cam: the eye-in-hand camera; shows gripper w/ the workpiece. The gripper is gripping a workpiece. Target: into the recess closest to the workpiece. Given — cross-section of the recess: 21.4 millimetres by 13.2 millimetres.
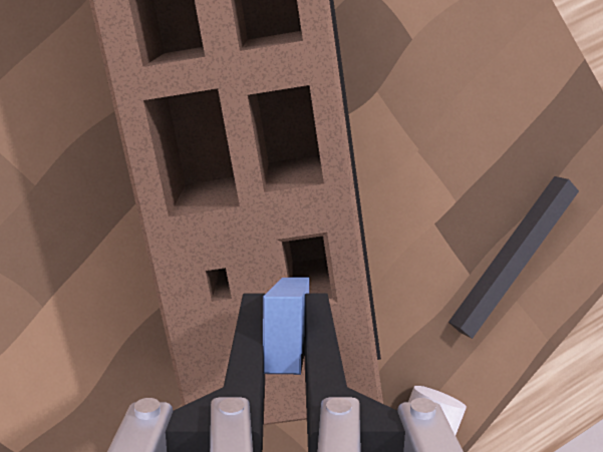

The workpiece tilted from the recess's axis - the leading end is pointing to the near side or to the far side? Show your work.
Leading end at (295, 304)
50 mm back along its center line: (287, 322)
If it were straight, that would be at (295, 383)
The difference has a component of 57.1 px to the near side
At about 3.74 px/mm, that's 57.1 / 3.74 = 15.3 mm
Its rear end leans asin(15.3 / 50) = 18° that way, so its leading end points to the far side
So: far side

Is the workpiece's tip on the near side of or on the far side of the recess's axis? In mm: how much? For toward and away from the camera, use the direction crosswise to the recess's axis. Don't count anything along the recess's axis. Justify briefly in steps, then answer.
Leading end at (295, 304), recess at (307, 271)
Gap along the axis ≈ 15.5 mm
Pushed straight in, it lands at (295, 285)
Its miss has a component of 13.7 px to the far side
Scale that way ≈ 2.94 px/mm
Offset = 13.7 / 2.94 = 4.7 mm
So: far side, 4.7 mm

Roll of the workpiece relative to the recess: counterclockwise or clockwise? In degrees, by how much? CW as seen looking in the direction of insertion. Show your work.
Across its leading end, its midline runs from (282, 304) to (308, 304)
Matched to the recess, that would run from (282, 306) to (308, 302)
So it's rolled about 9° clockwise
So: clockwise, 9°

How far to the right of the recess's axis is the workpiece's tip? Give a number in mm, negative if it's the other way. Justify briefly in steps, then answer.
Leading end at (295, 304), recess at (307, 271)
Gap along the axis ≈ 15.5 mm
Pushed straight in, it lands at (295, 285)
Its miss has a component of 12.1 px left
Scale that way ≈ 3.15 px/mm
Offset = 12.1 / 3.15 = 3.8 mm
So: -3.8

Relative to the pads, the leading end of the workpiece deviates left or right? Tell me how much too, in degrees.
right, 3°

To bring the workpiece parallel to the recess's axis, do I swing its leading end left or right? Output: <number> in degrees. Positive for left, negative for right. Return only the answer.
2

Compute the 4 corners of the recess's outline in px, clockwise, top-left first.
(281, 243), (323, 237), (332, 299), (292, 305)

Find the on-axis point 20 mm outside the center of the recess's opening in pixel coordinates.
(308, 295)

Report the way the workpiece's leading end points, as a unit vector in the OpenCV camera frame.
[0.05, -0.04, 1.00]

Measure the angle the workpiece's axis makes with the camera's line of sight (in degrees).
5°

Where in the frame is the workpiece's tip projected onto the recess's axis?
(308, 289)
